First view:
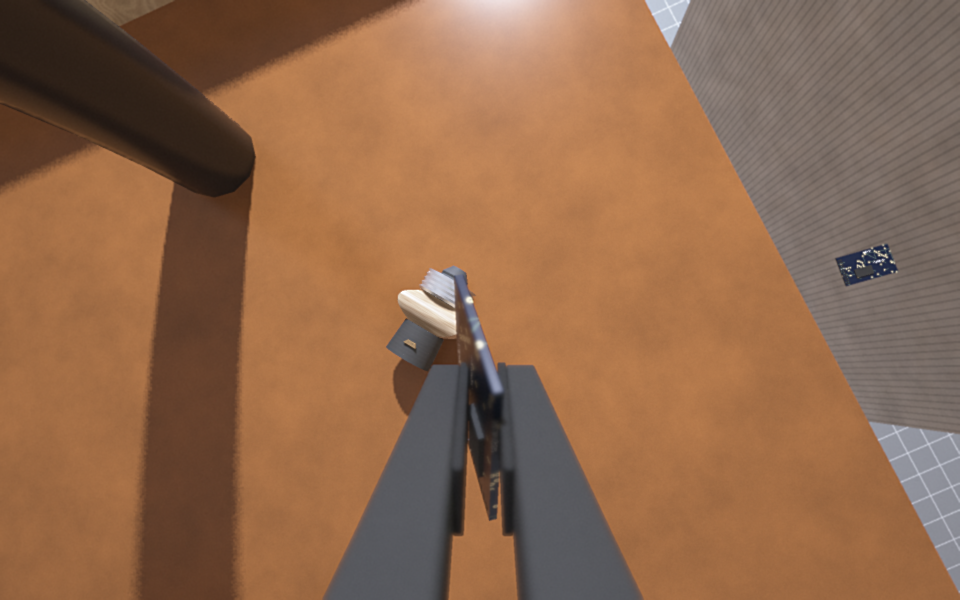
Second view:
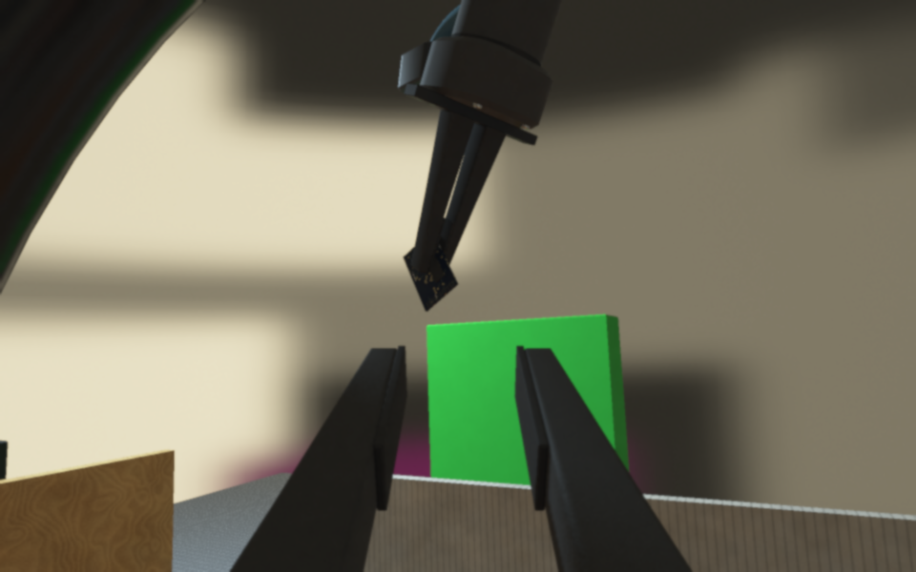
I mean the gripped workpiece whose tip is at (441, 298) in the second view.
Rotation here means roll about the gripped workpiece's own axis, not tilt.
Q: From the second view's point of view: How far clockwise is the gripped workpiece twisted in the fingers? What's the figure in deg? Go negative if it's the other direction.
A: 15
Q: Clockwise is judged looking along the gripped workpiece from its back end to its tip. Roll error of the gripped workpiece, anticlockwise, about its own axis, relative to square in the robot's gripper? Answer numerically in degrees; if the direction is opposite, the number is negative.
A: 15
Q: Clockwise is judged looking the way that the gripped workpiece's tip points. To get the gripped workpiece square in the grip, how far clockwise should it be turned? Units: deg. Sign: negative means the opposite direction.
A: 15
